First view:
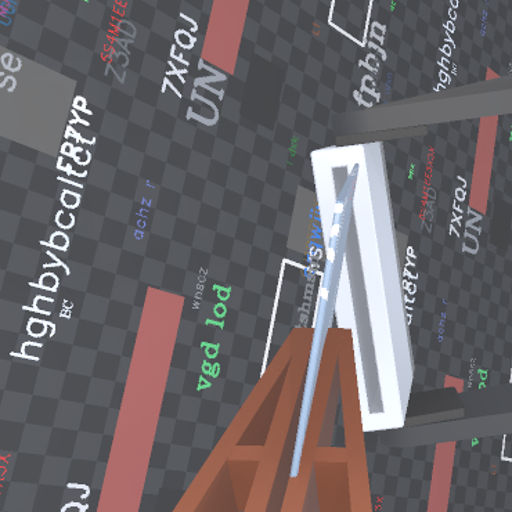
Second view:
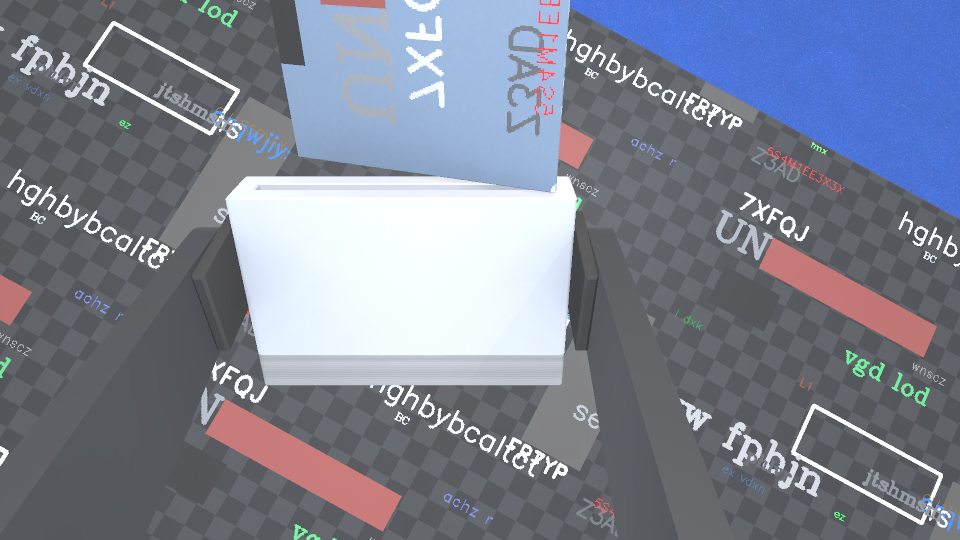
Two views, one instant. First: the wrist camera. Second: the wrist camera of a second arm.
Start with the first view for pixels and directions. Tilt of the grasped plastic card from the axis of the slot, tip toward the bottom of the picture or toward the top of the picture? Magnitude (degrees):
0.4° down
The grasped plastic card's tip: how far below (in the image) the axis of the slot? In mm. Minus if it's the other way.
-2.2
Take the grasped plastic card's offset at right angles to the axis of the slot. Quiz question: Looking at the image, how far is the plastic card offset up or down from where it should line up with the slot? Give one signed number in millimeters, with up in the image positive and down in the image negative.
+2.2 mm
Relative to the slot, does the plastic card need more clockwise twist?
No.
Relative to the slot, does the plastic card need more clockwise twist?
No.
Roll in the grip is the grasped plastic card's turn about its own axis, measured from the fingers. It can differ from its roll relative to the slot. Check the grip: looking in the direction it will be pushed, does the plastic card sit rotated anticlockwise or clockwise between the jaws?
It sits rotated clockwise between the jaws.
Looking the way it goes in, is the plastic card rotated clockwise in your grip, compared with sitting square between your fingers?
Yes
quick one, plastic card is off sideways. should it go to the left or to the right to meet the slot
to the right
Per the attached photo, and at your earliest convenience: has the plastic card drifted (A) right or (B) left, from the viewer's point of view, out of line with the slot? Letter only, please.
B
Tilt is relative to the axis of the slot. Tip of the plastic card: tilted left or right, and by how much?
Left by 5.6°
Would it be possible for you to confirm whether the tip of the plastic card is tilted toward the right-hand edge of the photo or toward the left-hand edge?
It is tilted toward the left-hand edge.
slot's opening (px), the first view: [358, 293]
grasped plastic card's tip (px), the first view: [336, 284]
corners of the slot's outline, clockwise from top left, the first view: [331, 168], [346, 166], [383, 412], [369, 414]
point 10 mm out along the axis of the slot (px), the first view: [352, 303]
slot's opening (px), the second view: [404, 186]
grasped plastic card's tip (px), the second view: [420, 173]
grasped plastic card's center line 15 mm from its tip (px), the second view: [415, 98]
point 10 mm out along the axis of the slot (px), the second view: [400, 135]
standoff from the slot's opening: 1.1 mm
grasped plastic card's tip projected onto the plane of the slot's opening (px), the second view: [420, 178]
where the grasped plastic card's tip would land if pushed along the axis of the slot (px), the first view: [337, 283]
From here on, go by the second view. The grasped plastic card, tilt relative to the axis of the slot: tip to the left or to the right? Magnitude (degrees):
0.9° right
